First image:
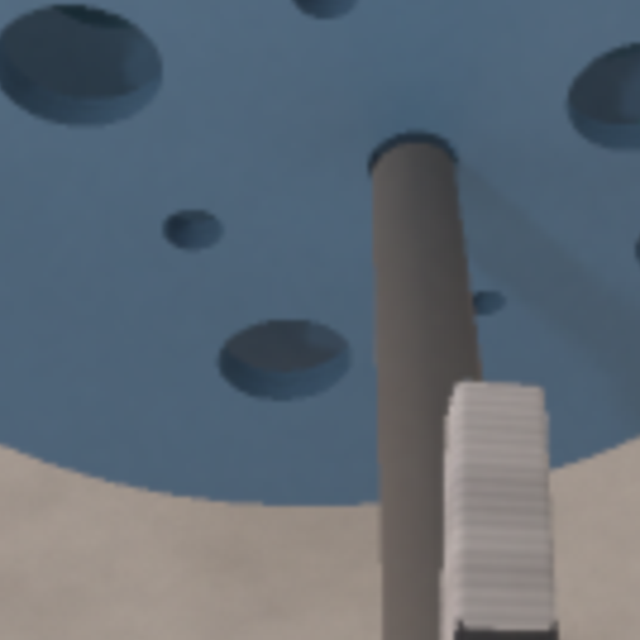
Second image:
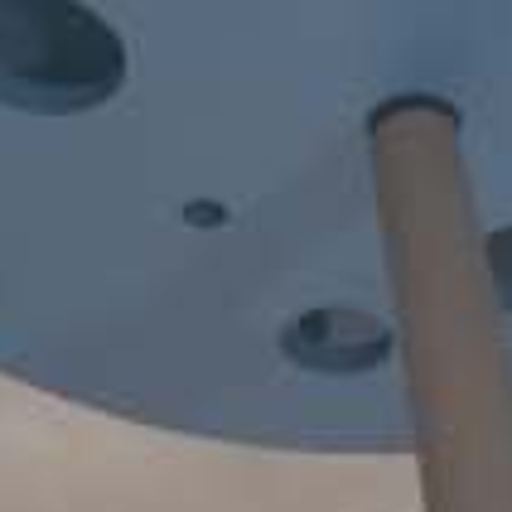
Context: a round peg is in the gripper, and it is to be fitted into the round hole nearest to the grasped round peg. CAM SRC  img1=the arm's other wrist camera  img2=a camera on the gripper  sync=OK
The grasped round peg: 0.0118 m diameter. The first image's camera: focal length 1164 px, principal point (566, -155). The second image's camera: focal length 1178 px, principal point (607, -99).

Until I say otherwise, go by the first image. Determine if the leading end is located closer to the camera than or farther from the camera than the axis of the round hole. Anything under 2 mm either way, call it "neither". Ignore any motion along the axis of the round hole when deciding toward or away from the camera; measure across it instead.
neither
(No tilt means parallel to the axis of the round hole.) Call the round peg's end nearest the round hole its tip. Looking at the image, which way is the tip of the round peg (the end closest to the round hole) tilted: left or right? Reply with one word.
left
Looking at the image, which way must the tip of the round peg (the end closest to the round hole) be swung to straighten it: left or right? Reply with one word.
right
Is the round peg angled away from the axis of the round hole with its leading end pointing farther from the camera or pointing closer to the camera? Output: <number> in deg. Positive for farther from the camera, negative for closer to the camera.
12
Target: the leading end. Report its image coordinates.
(414, 178)
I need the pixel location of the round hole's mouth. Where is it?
(414, 164)
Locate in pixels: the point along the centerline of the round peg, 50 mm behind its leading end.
(437, 474)
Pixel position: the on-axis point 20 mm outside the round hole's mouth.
(416, 282)
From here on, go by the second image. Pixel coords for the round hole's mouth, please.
(414, 129)
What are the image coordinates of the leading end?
(413, 142)
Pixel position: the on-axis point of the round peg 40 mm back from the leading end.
(467, 414)
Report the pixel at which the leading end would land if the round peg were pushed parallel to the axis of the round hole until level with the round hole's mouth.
(414, 128)
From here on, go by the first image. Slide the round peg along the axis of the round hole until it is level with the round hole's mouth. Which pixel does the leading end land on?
(413, 164)
